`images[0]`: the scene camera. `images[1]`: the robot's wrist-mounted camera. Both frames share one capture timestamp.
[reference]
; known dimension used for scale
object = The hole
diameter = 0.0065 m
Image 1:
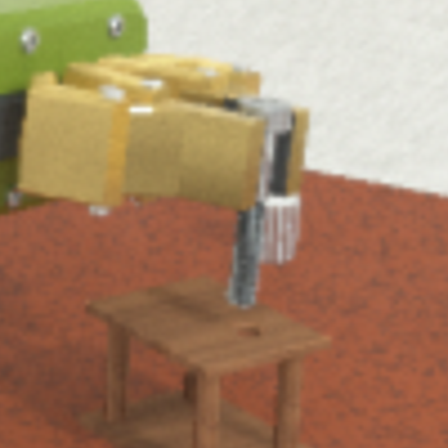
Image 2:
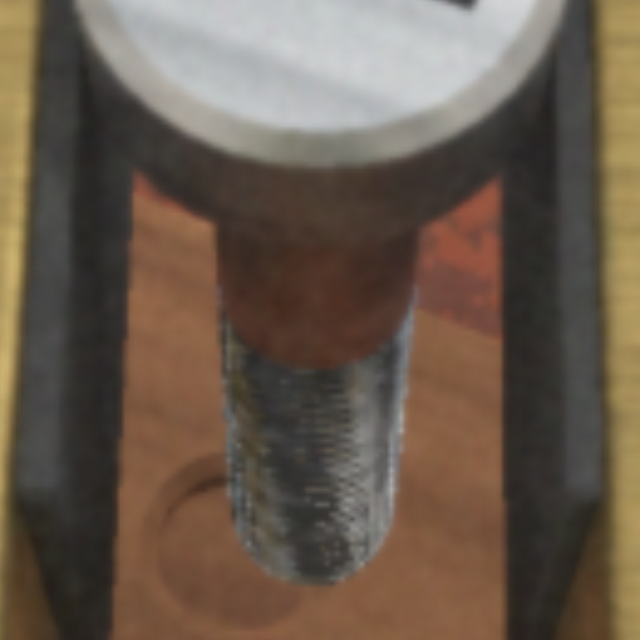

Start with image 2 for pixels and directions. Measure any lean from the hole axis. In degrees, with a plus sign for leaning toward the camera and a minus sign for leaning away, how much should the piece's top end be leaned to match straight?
-3°
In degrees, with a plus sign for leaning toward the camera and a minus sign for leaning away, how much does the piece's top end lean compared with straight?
+3°
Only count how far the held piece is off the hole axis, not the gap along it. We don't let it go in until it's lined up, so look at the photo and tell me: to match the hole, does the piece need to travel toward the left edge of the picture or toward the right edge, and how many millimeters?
Toward the left edge, 2.1 mm
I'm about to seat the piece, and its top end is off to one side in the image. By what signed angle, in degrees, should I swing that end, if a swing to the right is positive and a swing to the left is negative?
7°
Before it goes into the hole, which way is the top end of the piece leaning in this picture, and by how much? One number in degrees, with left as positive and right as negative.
7°
